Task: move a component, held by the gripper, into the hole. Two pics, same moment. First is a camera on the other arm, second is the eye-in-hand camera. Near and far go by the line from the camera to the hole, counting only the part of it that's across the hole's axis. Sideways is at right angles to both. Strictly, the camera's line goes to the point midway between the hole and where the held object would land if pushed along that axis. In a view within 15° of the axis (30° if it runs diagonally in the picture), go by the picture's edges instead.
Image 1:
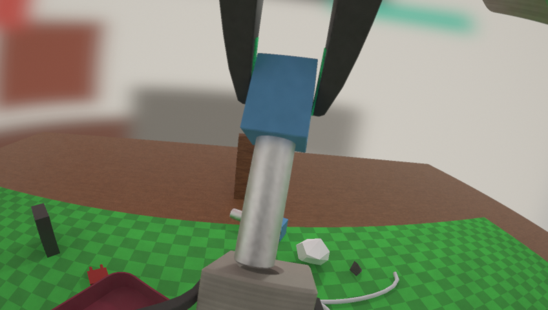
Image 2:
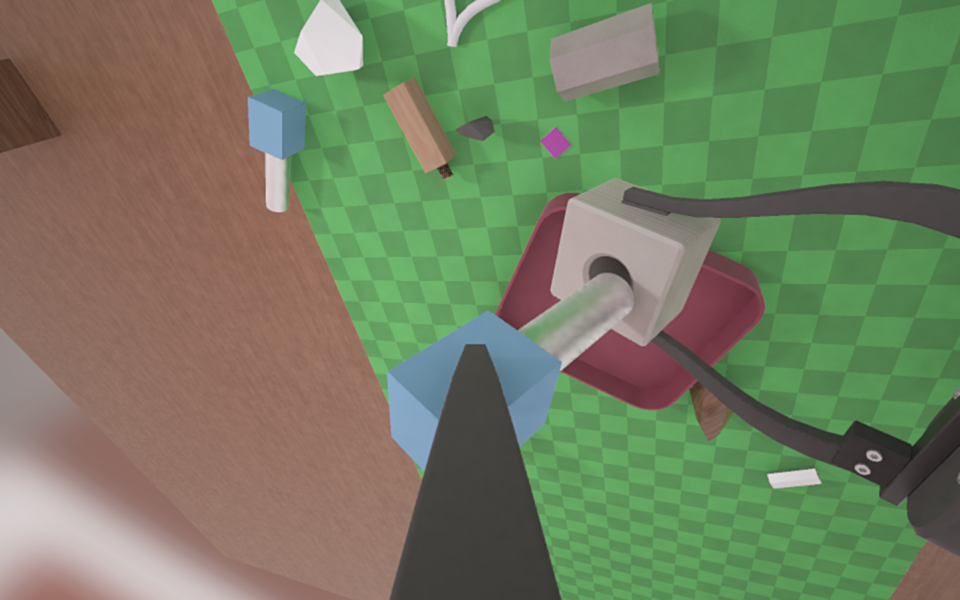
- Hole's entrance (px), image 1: (260, 267)
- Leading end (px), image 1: (253, 263)
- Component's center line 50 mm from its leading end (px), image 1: (272, 162)
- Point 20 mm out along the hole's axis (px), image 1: (267, 229)
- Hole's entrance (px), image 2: (606, 279)
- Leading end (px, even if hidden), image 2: (612, 294)
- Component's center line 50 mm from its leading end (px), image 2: (536, 352)
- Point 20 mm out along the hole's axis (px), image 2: (579, 299)
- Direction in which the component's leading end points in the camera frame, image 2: [0.70, -0.40, 0.59]
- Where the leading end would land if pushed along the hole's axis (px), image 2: (616, 291)
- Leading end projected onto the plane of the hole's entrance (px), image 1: (252, 268)
